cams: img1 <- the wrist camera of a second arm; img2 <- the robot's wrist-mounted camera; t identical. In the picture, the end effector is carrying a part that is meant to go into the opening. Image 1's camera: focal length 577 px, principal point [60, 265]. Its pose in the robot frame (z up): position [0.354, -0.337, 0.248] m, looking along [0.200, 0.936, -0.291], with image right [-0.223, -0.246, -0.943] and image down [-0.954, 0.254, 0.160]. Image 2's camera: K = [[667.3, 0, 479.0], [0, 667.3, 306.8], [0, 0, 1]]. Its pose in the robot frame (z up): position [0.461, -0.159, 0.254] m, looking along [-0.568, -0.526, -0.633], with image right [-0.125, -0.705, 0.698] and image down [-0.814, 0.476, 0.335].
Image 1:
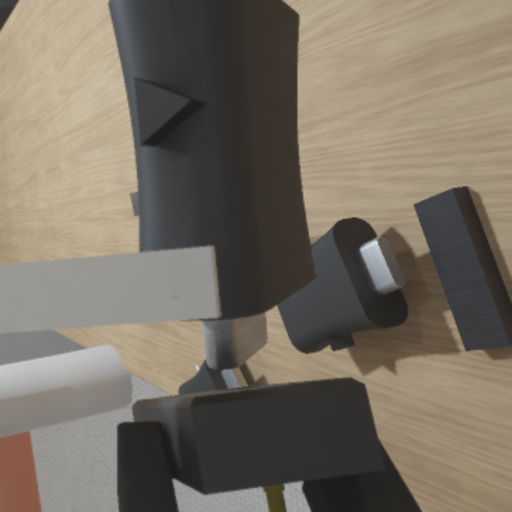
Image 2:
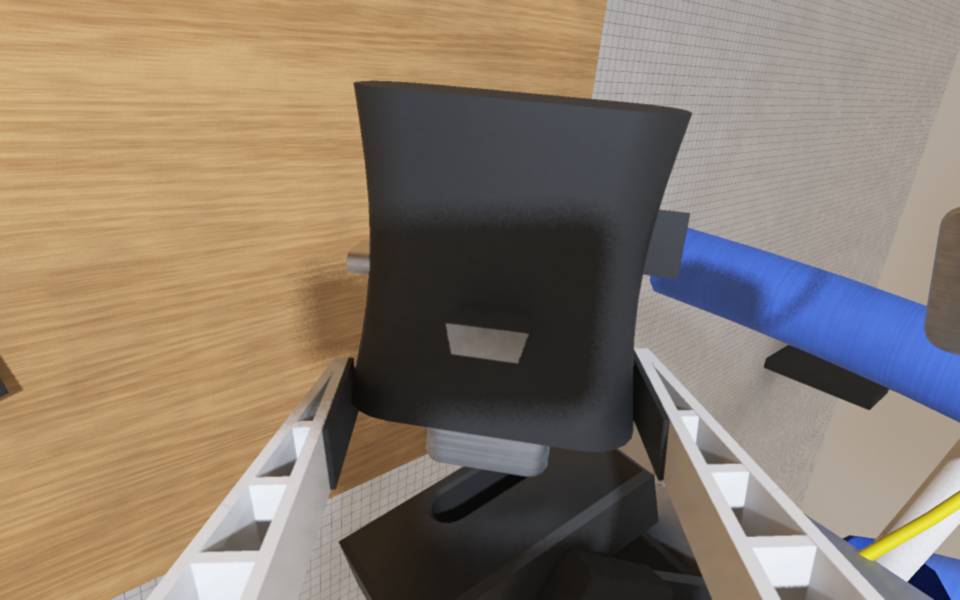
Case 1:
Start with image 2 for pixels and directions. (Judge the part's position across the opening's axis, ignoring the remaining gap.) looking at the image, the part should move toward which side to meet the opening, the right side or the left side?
the left side
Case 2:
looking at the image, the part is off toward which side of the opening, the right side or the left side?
the right side
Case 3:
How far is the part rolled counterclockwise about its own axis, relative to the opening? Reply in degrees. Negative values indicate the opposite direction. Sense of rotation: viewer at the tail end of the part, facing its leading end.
-41
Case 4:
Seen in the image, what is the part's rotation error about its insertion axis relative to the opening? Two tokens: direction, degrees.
clockwise 41
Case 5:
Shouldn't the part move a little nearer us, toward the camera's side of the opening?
No
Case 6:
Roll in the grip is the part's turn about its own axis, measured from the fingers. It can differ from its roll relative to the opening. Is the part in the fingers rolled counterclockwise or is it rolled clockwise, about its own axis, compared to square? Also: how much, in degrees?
10° clockwise
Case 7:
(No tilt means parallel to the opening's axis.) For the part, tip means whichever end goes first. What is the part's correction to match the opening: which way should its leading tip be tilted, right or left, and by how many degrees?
Right, 17 degrees
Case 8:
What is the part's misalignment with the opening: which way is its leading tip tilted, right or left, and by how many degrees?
Left, 17 degrees
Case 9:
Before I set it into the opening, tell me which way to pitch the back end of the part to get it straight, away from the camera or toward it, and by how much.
Toward the camera by 7°
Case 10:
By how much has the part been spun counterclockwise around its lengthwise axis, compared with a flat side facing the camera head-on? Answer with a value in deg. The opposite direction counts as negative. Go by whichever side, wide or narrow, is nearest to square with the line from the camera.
-5
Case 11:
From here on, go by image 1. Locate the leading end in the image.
[238, 353]
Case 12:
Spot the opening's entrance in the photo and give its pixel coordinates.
[253, 386]
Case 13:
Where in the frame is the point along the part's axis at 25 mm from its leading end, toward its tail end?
[230, 244]
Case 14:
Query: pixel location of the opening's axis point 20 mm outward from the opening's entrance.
[236, 299]
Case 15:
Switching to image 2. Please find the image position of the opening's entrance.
[487, 480]
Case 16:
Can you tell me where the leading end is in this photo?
[485, 460]
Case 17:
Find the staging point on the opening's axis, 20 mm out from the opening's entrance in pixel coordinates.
[469, 411]
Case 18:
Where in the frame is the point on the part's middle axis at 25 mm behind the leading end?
[495, 354]
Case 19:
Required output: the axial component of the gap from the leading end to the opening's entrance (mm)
7.6
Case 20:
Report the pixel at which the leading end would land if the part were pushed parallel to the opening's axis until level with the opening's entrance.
[492, 485]
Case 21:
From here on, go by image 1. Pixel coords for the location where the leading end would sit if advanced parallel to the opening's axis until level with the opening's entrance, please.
[245, 388]
